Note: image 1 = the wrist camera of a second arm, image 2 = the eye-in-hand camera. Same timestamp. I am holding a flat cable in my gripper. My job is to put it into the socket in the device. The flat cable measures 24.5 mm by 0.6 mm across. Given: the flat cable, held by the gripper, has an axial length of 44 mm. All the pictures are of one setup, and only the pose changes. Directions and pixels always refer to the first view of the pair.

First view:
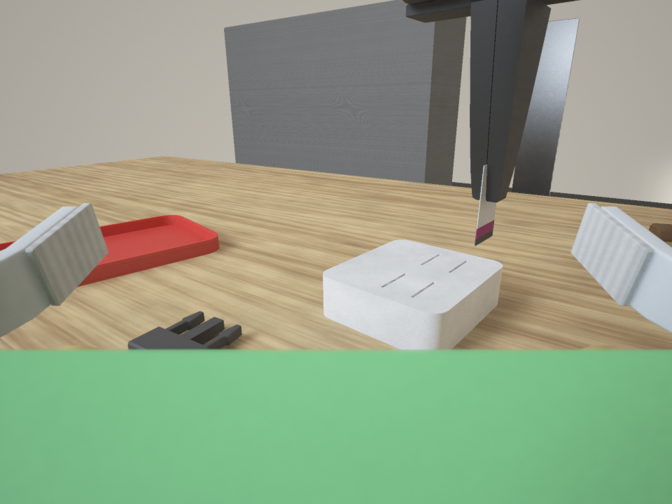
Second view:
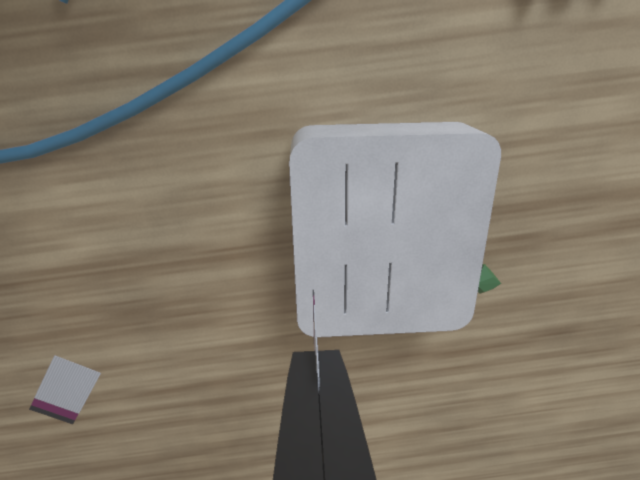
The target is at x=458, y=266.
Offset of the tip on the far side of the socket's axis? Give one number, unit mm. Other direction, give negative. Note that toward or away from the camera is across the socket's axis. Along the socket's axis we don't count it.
-6.5

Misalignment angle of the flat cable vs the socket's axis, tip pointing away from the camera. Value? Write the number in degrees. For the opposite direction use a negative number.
0

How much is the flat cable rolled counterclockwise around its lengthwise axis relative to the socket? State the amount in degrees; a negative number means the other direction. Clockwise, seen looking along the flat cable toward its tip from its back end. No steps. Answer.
-1

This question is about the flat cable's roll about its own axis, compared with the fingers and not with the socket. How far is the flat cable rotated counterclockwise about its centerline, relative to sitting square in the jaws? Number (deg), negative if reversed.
-1

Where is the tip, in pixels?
x=483, y=240

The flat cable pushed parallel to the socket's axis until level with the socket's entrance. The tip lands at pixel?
x=479, y=272

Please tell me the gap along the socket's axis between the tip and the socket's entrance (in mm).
20.0

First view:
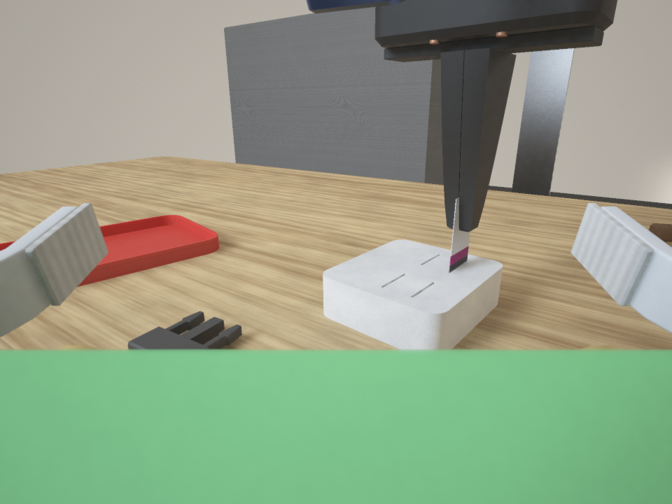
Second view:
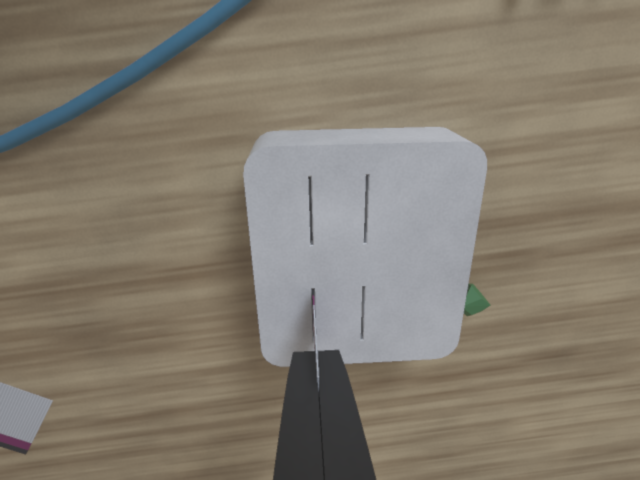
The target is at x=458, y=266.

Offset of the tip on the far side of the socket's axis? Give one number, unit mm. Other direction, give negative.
0.0

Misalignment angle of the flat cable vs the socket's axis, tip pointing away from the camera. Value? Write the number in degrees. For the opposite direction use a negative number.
0

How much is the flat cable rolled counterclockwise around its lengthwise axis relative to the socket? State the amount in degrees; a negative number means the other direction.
0

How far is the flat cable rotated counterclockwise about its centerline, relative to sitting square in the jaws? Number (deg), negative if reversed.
0

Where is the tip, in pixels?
x=458, y=266

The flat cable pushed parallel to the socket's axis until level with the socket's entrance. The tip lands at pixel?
x=458, y=266

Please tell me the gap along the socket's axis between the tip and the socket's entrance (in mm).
0.2

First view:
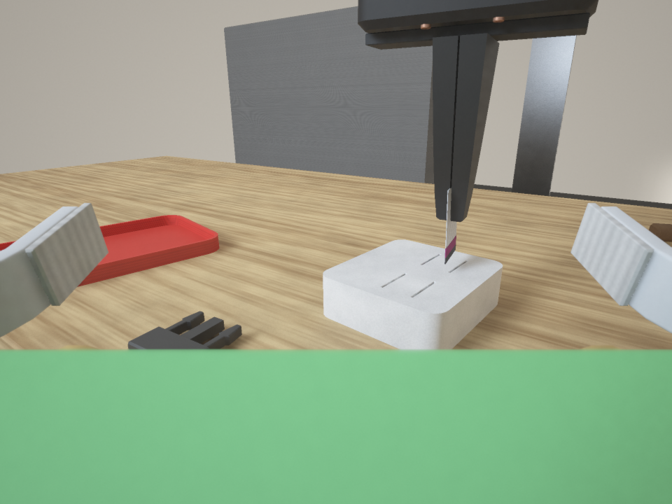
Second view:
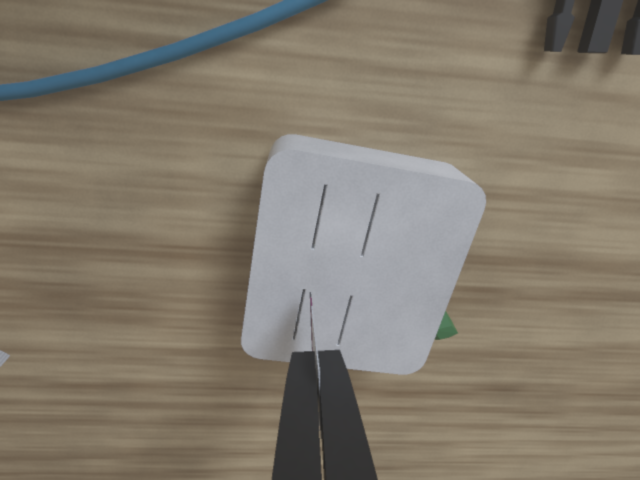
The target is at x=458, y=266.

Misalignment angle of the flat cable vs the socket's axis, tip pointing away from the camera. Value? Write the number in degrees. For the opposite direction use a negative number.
3

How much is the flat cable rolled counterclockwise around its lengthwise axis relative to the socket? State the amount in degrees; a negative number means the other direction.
12

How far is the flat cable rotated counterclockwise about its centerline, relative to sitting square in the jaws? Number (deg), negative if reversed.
0

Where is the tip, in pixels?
x=450, y=256

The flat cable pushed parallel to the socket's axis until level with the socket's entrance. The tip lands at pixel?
x=449, y=266

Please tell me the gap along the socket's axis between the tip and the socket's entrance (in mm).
6.3

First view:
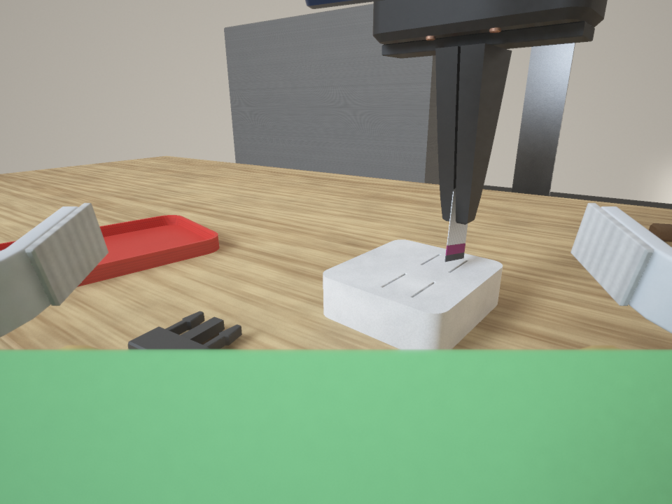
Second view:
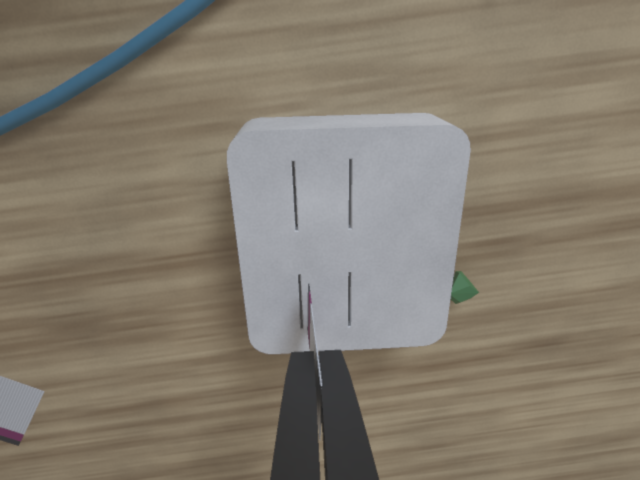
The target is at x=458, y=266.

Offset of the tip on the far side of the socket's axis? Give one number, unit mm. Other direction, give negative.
1.2

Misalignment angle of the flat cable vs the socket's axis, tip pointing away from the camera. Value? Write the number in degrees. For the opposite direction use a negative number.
-11

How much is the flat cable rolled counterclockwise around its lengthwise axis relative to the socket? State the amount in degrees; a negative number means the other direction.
-2

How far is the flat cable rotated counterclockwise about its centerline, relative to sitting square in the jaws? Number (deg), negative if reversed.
-2

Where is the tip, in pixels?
x=454, y=260

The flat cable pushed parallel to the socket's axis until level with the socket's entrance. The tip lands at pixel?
x=454, y=265

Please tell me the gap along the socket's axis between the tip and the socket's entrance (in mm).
3.4
